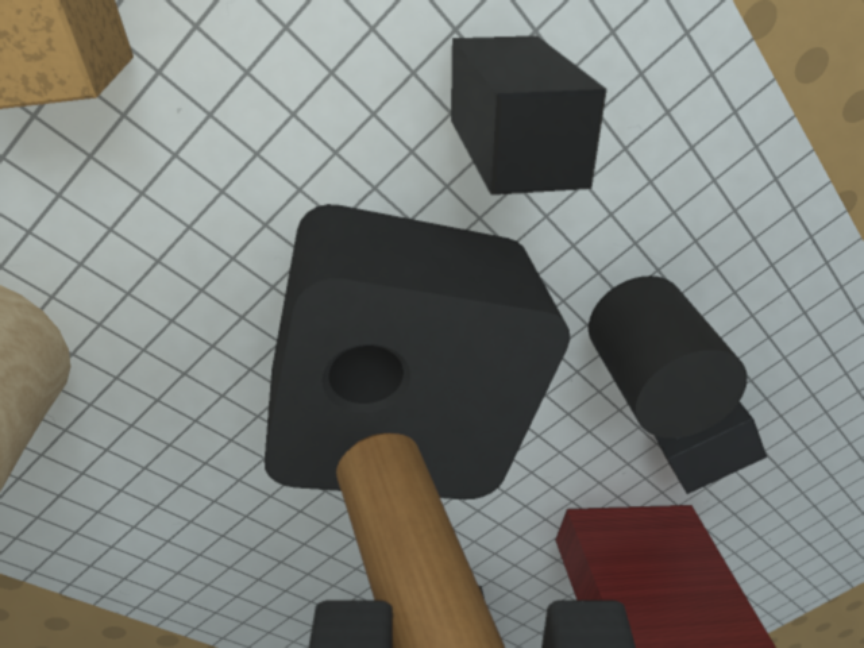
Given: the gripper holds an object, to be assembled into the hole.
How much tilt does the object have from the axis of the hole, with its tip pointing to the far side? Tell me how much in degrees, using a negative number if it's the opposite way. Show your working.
If it were straight, the object would be seen about 46° from end-on
It's seen about 52° from end-on
Its back end leans 52 - 46 = 6° to the far side, so its tip points to the near side
So: -6
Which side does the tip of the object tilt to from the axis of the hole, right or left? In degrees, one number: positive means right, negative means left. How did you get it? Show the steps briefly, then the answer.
Tip at (375, 454)
30 mm back along its center line: (436, 620)
If it were straight, that would be at (392, 621)
The difference has a component of 43.8 px right
At about 7.52 px/mm, that's 43.8 / 7.52 = 5.8 mm
Its back end leans asin(5.8 / 30) = 11° that way, so its tip points left
So: -11
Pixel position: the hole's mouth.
(366, 379)
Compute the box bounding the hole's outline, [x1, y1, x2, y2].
[328, 349, 403, 407]
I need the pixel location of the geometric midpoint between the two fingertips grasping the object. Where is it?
(468, 640)
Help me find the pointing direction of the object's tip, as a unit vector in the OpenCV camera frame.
[-0.34, -0.61, 0.71]
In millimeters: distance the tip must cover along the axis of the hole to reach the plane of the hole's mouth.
20.0 mm
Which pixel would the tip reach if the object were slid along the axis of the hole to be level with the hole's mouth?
(367, 379)
